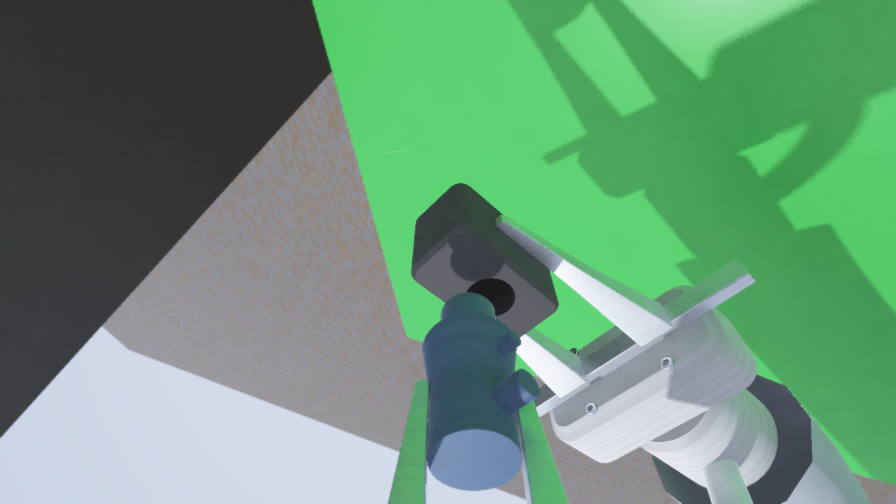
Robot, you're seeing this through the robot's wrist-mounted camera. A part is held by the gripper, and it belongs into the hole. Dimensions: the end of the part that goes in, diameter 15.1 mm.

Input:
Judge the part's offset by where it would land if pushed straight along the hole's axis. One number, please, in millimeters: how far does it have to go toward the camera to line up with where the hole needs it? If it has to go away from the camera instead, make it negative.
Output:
-5.7 mm
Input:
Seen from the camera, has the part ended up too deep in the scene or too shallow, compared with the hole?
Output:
Too shallow
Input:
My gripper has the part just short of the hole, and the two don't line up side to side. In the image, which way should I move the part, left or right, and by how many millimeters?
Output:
Right, 6.8 mm
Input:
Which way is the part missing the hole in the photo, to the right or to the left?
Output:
It's missing it to the left.
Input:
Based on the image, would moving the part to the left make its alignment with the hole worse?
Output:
Yes
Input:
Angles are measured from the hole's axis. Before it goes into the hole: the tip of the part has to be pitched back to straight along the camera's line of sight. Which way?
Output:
Toward the lens
